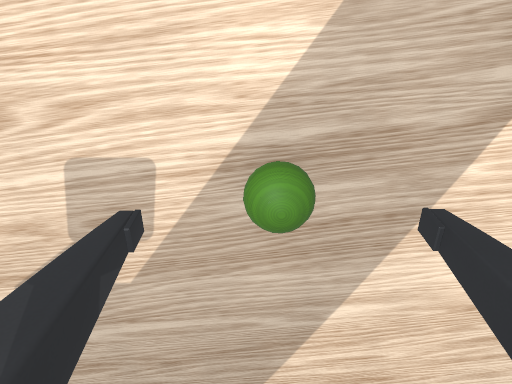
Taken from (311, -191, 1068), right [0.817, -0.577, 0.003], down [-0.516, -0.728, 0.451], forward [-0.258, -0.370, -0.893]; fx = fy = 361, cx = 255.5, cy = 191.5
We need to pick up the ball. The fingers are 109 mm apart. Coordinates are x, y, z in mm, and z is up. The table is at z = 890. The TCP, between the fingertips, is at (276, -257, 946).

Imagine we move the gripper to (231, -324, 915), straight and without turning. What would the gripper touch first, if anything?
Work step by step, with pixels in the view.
Path of the gripper's tip: (281, 219) to (276, 312)
Height above the table: 56 mm to 25 mm
Nothing is in the way.
Answer: Nothing

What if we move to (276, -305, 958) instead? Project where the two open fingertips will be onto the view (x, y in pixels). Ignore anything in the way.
(214, 316) and (479, 315)

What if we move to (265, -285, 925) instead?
(177, 250) and (403, 248)
